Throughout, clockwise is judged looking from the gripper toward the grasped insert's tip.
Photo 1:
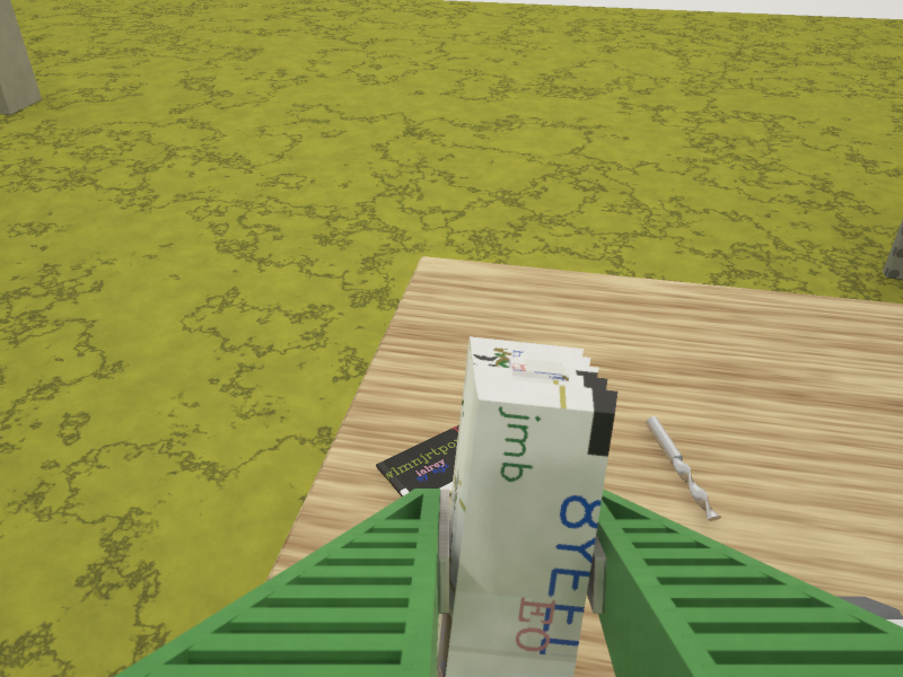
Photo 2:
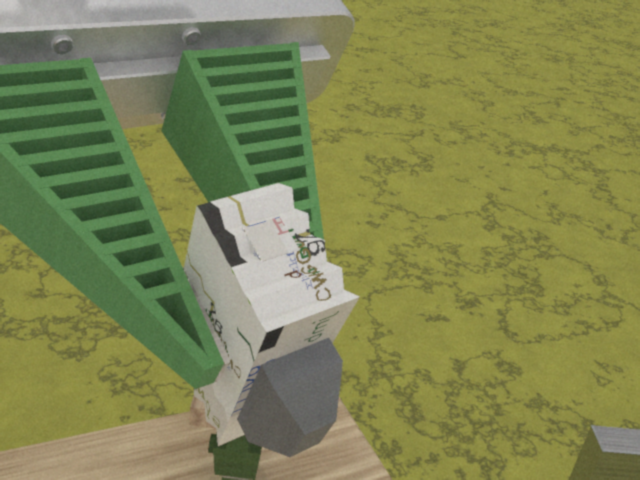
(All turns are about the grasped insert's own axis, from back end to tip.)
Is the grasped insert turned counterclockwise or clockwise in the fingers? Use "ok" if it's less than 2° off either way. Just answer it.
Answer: clockwise
